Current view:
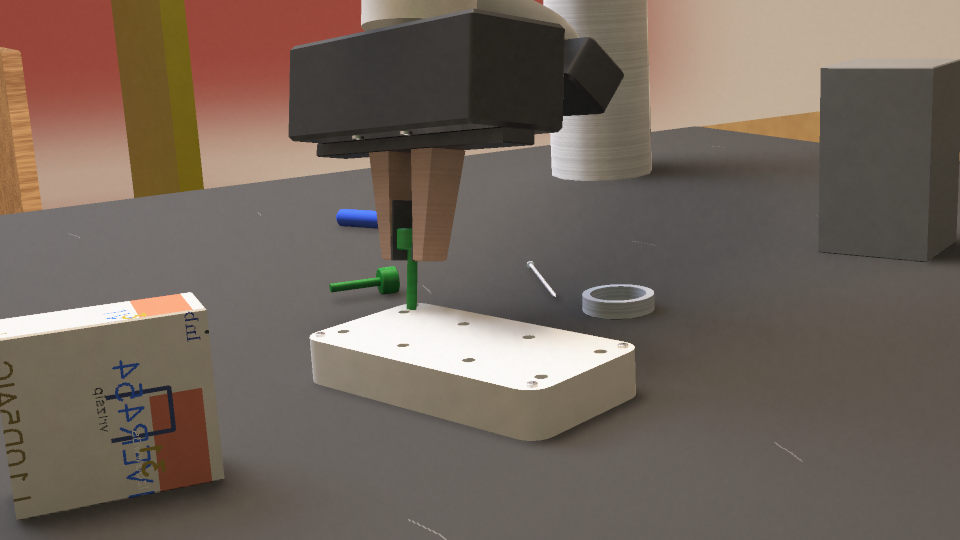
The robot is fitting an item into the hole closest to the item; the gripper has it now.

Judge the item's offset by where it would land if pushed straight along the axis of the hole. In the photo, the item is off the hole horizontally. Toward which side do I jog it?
The left side

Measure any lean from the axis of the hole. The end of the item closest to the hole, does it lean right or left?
It leans left.

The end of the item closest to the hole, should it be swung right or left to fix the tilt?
It should be swung right.

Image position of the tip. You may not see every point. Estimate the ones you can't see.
(411, 309)

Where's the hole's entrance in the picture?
(404, 311)

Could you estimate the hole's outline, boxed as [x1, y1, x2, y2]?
[398, 310, 410, 313]

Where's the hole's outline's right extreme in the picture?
(410, 311)

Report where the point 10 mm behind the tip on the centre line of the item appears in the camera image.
(412, 285)

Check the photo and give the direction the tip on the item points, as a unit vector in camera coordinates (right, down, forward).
[-0.02, 1.00, 0.02]

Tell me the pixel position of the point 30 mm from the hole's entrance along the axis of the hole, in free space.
(399, 241)

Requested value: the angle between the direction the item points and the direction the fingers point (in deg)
0

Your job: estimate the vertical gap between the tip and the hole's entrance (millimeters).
0.6

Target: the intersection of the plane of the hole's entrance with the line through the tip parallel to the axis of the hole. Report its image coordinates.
(411, 311)

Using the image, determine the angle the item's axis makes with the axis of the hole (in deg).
13
